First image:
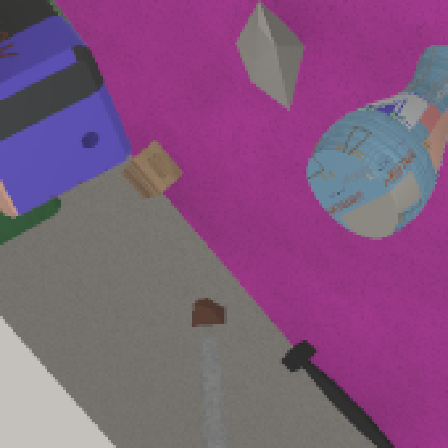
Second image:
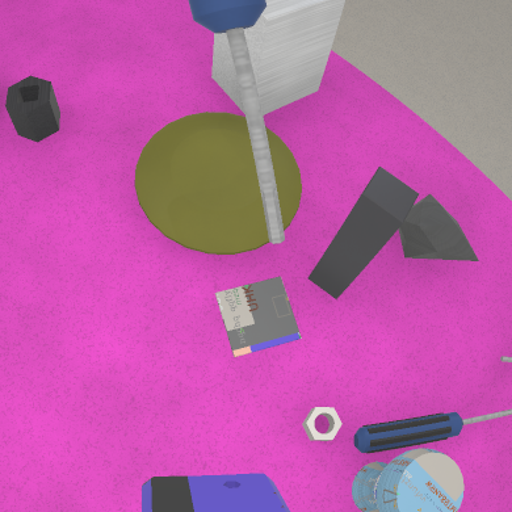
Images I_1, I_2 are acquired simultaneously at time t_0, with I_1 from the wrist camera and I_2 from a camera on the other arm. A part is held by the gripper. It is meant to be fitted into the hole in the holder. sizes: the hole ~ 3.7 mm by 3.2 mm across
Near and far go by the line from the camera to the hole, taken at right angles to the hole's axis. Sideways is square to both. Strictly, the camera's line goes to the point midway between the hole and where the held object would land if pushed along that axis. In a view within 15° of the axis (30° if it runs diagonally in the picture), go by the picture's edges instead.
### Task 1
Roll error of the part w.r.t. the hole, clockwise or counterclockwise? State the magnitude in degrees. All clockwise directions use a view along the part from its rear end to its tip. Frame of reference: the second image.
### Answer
Can't tell exactly from this view: probably between 49° clockwise and 12° clockwise. I'd look again from closer, or from another side.
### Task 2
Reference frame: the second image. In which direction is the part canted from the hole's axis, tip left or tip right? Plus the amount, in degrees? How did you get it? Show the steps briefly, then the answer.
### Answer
Tip at (277, 241)
30 mm back along its center line: (246, 80)
If it were straight, that would be at (271, 87)
The difference has a component of 25.6 px left
At about 5.41 px/mm, that's 25.6 / 5.41 = 4.7 mm
Its rear end leans asin(4.7 / 30) = 9° that way, so its tip points right
So: right, 9°
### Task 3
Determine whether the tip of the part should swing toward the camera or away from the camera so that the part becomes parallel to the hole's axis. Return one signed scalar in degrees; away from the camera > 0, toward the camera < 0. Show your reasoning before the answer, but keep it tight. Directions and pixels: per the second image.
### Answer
If it were straight, the part would be seen about 92° from end-on
It's seen about 70° from end-on
Its rear end leans 92 - 70 = 22° toward the camera, so its tip points away from the camera
So: -22
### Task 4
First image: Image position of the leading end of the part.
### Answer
(209, 342)
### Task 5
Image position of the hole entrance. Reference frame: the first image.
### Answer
(90, 139)
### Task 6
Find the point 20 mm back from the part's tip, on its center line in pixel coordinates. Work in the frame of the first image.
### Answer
(214, 434)
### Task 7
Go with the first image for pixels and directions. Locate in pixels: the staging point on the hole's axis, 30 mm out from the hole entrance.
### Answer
(152, 238)
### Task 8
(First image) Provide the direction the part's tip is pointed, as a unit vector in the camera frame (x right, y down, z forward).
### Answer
[0.07, -0.41, 0.91]
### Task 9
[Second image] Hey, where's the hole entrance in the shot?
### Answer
(232, 484)
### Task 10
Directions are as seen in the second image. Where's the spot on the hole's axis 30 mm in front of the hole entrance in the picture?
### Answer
(238, 339)
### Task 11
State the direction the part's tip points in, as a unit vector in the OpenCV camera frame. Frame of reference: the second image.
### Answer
[0.25, 0.91, 0.34]
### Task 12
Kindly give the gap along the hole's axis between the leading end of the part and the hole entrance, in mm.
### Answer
48.3 mm
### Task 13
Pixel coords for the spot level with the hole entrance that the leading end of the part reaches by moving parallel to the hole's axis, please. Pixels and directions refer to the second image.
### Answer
(266, 483)
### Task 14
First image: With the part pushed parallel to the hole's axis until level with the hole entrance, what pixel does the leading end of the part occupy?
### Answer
(100, 168)
